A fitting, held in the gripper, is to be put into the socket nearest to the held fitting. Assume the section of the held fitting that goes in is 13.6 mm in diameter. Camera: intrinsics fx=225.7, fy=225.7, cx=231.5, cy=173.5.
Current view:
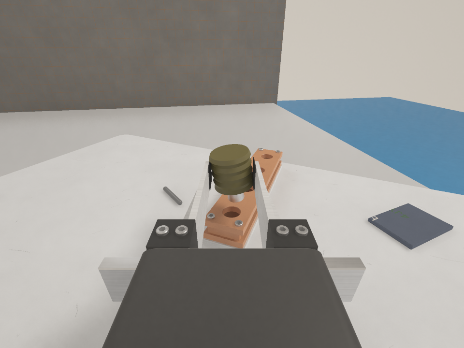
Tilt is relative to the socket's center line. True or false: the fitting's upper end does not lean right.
true

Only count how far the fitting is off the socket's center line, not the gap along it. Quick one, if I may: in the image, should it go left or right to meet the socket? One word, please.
left

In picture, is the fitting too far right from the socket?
Yes

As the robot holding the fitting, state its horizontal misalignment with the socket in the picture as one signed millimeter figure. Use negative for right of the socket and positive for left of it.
-4 mm
